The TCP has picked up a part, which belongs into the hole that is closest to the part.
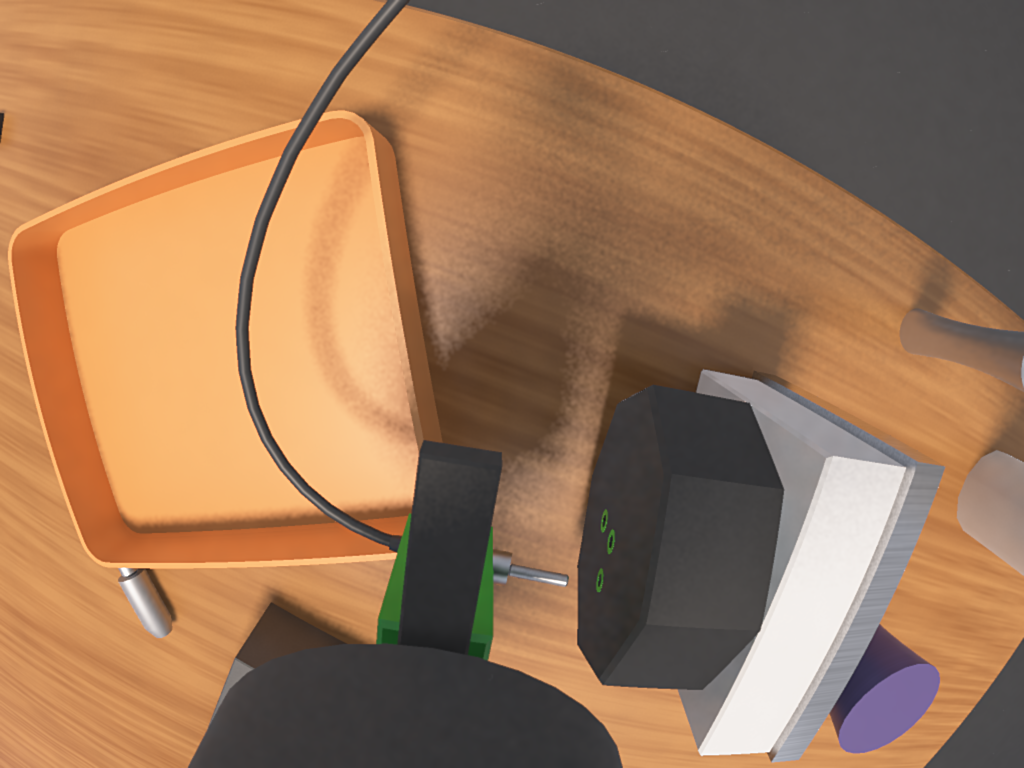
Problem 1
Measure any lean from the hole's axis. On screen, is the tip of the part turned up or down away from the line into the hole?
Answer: down
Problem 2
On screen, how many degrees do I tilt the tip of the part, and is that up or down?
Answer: 3°, up
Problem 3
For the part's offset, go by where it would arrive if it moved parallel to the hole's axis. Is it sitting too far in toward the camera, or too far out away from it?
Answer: Too far in toward the camera
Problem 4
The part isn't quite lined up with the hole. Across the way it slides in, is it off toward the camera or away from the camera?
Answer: toward
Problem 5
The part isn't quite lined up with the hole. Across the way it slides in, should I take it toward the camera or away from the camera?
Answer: away
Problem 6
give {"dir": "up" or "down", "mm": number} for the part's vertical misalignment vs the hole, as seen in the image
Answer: {"dir": "down", "mm": 1.5}
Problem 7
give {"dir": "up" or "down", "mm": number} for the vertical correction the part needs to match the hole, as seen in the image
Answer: {"dir": "up", "mm": 1.5}
